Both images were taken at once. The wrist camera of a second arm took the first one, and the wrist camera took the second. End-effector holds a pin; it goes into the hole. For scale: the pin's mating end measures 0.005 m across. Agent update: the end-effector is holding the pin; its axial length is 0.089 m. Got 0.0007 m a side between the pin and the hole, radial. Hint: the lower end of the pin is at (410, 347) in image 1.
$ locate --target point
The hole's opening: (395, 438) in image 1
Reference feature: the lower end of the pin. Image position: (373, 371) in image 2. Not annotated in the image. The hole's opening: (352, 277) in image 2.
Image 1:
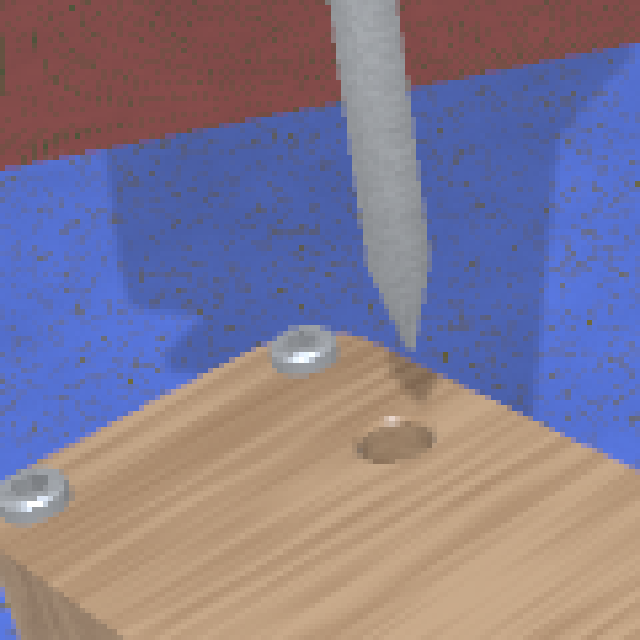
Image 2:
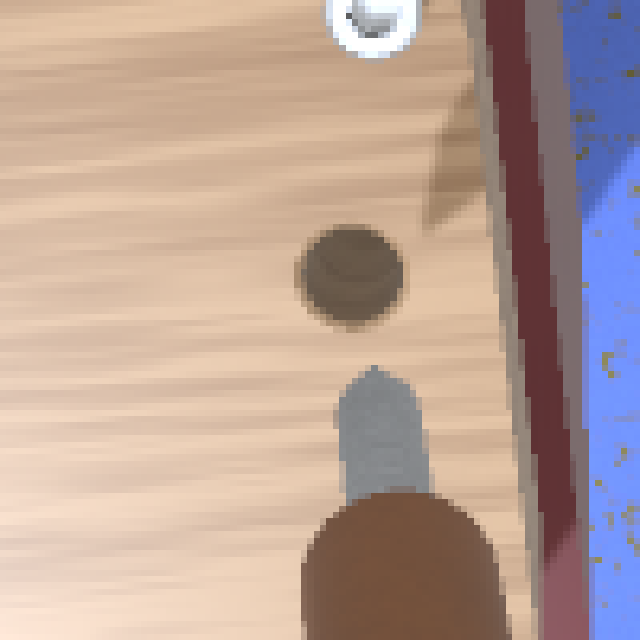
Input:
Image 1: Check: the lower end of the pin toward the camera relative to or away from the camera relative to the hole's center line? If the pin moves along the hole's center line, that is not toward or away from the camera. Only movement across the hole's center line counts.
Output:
Toward
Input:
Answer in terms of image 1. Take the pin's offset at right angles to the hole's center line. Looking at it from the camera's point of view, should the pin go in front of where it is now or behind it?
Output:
behind
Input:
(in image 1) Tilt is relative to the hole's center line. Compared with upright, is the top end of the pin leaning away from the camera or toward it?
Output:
away
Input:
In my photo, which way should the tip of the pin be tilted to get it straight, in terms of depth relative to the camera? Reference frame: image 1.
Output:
Away from the camera
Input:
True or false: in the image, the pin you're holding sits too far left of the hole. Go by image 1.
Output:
False
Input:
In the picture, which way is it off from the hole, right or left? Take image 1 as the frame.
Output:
right
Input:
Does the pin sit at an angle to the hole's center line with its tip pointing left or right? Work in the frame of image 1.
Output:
Left
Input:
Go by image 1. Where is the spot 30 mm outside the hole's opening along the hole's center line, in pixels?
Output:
(327, 111)
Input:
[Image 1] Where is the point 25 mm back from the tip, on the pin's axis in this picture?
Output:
(369, 50)
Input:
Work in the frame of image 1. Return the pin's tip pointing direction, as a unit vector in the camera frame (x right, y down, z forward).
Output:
[0.07, 0.87, 0.48]
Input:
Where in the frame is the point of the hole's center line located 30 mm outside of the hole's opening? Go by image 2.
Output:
(328, 467)
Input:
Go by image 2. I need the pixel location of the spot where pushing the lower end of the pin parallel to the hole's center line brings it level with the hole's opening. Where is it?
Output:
(379, 316)
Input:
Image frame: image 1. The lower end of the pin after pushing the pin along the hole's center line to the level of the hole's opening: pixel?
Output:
(428, 442)
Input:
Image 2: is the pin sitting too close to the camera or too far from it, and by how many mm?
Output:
too far from the camera, 2 mm
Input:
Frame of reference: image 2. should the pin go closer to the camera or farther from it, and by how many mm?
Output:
closer to the camera, 2 mm
